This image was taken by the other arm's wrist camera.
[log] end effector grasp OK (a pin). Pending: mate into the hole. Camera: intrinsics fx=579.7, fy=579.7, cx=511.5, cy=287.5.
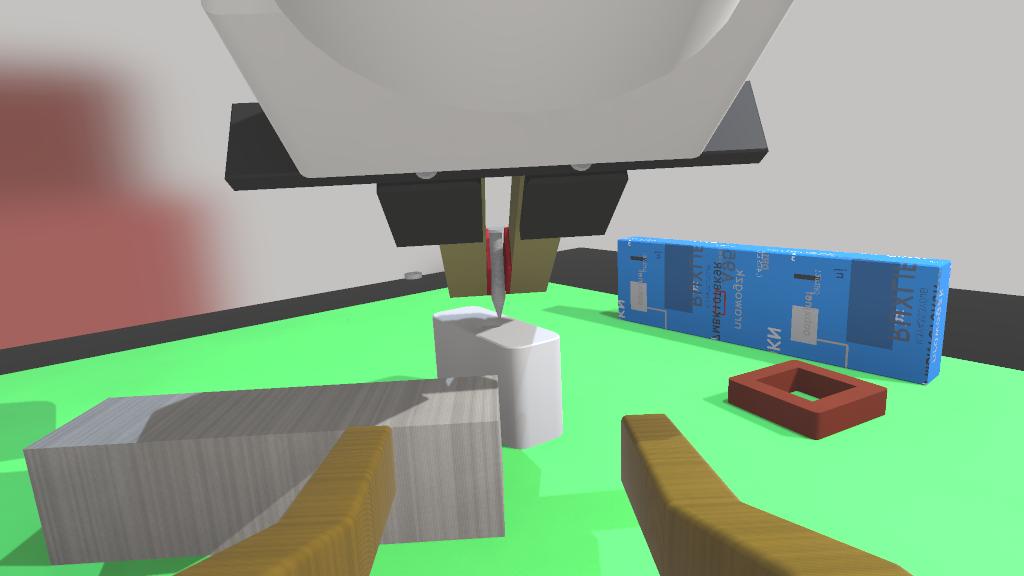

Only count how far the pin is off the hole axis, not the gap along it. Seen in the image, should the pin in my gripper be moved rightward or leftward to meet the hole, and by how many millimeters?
Leftward, 3.8 mm
